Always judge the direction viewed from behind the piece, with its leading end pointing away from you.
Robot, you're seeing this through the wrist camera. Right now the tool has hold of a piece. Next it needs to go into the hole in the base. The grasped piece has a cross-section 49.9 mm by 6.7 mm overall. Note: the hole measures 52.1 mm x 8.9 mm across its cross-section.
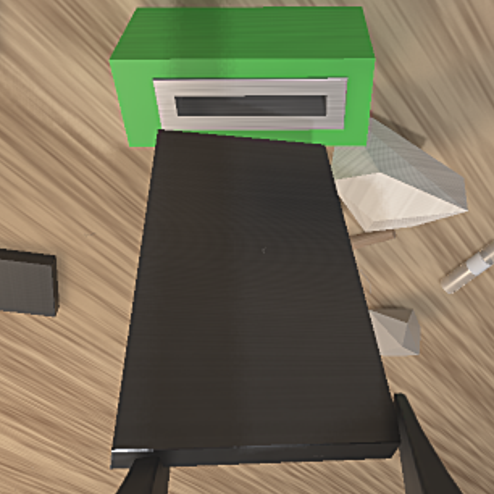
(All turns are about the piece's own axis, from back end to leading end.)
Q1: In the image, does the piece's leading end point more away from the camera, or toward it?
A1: Away
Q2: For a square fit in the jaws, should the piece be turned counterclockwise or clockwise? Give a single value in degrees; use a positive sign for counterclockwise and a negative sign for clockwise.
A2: 13
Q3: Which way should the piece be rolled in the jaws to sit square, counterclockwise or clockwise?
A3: Counterclockwise
